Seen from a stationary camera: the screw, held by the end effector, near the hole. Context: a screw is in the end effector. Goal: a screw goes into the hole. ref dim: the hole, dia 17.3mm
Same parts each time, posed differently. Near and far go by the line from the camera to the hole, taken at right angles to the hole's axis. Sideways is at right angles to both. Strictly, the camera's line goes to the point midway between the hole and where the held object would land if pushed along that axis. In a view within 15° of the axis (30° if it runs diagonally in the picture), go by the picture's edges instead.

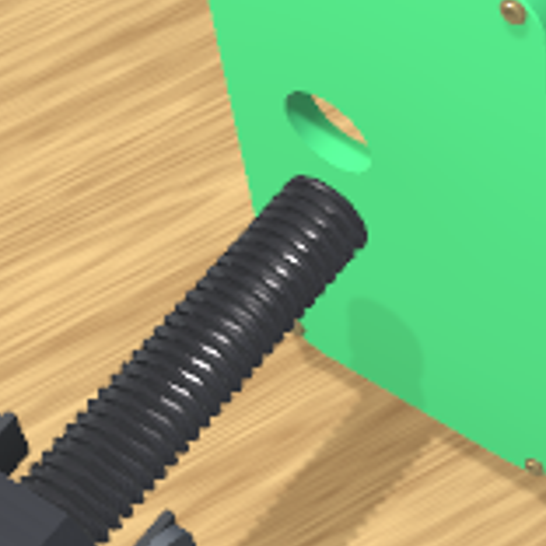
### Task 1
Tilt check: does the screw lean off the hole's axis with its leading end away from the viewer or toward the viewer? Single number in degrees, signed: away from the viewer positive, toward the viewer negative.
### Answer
0
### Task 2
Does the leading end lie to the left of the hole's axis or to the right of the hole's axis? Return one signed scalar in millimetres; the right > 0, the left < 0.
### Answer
8.3
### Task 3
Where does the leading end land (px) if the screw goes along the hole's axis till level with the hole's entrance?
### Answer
(378, 154)

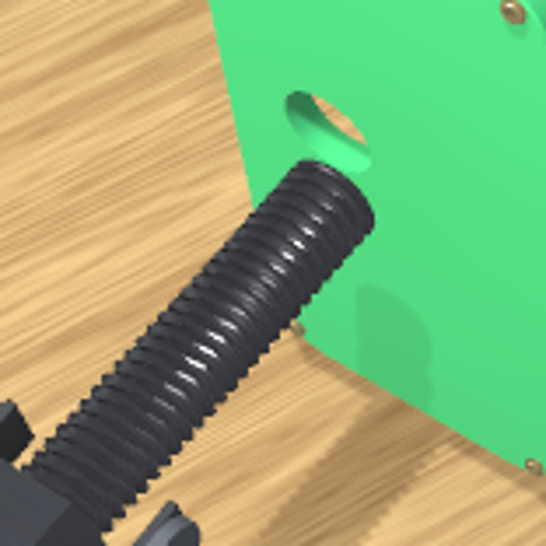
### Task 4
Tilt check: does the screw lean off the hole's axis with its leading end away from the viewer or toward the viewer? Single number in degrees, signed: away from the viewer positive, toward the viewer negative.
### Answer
0
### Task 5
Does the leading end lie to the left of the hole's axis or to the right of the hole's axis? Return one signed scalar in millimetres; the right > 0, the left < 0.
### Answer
7.4
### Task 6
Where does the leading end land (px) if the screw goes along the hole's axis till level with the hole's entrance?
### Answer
(386, 138)

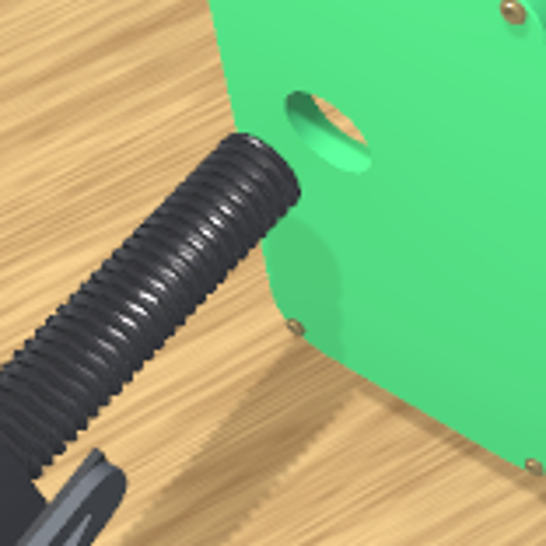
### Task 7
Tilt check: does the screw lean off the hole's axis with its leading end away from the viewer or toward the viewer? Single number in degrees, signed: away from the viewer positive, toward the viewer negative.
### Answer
2
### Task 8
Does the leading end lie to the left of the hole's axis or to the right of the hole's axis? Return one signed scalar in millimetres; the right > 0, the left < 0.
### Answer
-3.8
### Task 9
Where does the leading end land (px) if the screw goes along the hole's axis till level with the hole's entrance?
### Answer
(297, 130)

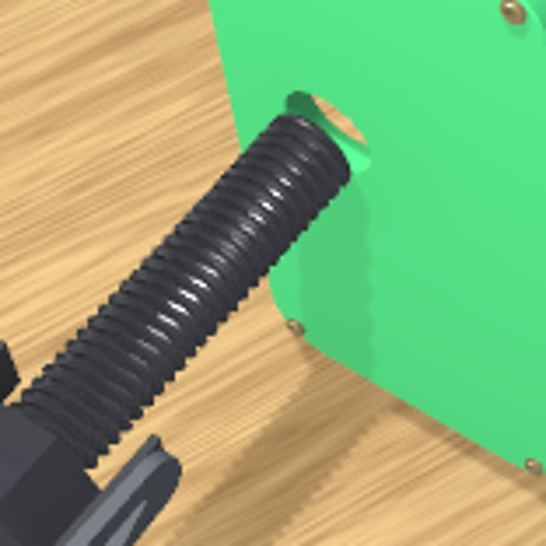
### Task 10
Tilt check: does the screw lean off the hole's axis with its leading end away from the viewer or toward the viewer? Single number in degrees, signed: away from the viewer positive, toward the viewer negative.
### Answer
0
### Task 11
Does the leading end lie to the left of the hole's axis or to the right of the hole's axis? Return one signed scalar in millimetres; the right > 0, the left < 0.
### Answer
0.0
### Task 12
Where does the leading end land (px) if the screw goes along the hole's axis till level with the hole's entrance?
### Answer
(327, 132)
